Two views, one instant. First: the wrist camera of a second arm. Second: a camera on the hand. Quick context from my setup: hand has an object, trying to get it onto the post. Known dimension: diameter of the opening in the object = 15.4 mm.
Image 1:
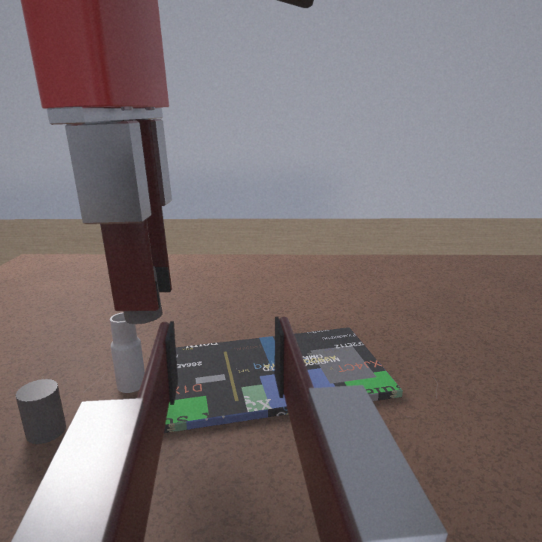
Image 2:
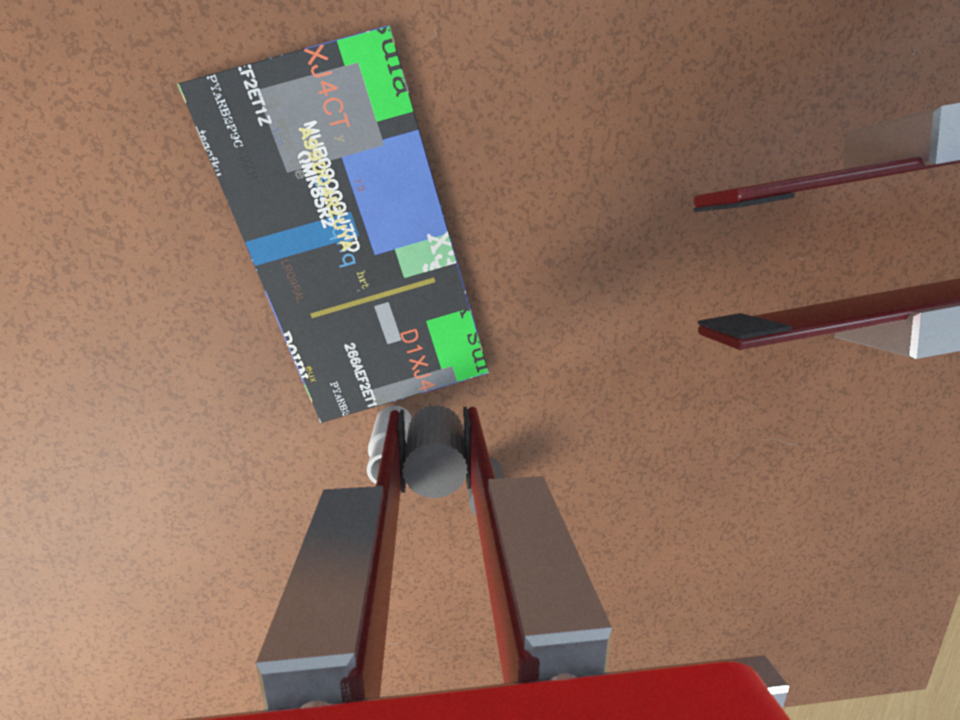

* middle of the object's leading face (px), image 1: [144, 316]
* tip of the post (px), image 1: [122, 317]
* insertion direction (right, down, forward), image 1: [0.01, 0.94, 0.34]
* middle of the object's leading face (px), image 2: [435, 430]
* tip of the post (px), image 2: [385, 470]
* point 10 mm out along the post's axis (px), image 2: [383, 483]
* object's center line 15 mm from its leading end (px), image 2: [435, 450]
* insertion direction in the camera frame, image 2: [-0.11, -0.27, 0.96]
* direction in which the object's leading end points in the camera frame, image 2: [-0.09, -0.33, 0.94]
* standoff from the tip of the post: 11 mm
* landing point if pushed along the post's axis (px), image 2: [435, 418]
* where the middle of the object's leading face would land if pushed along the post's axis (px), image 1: [146, 333]
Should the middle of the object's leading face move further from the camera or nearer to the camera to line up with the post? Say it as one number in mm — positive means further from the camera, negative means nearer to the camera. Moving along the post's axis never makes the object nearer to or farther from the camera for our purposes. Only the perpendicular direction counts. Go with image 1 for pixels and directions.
28
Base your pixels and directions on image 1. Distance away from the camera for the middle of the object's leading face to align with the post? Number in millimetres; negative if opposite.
28
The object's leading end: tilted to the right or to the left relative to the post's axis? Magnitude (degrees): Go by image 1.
3° right
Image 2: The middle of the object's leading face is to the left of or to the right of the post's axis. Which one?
right
